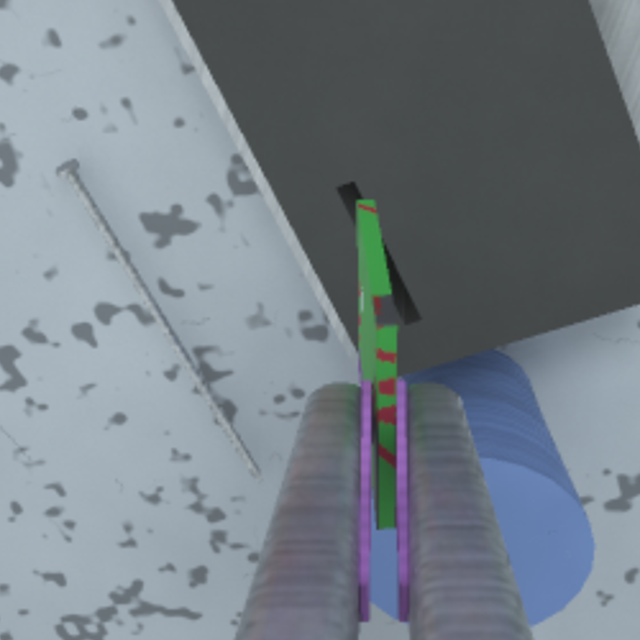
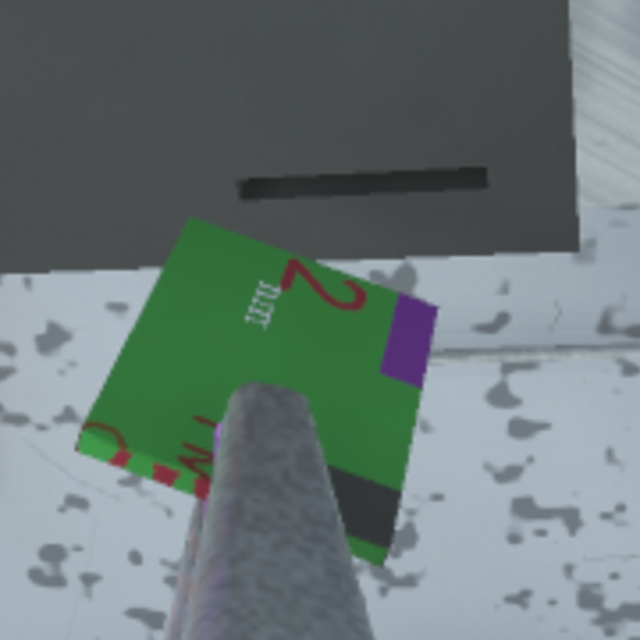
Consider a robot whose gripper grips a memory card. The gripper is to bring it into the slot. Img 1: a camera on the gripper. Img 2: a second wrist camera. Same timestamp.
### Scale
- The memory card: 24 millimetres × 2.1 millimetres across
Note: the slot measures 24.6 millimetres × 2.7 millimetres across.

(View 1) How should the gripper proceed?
Tilt the memory card's rear end 6.5° to the left and 8.6° away from the viewer, pivoting on its leading end. Twist it 22.9° anticlockwise, as seen from its rear end. Shift the memory card 1 mm to the right and 4 mm away from the viewer. Then guide it straight in.
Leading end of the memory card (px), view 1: (366, 286)
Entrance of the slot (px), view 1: (380, 255)
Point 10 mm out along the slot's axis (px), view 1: (376, 297)
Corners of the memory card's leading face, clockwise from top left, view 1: (357, 199), (374, 199), (374, 367), (358, 368)
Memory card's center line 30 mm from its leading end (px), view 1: (385, 419)
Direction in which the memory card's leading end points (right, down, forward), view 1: [-0.08, -0.32, 0.94]
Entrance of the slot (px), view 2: (360, 184)
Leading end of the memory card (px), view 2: (310, 269)
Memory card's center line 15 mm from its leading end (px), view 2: (277, 364)
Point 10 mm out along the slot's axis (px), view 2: (354, 250)
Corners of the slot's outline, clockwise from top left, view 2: (235, 179), (486, 166), (488, 188), (239, 200)
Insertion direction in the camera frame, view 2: [0.12, -0.55, 0.82]
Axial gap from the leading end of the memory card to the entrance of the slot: 13 mm
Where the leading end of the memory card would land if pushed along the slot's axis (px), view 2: (321, 183)
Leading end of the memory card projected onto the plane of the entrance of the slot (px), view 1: (371, 233)
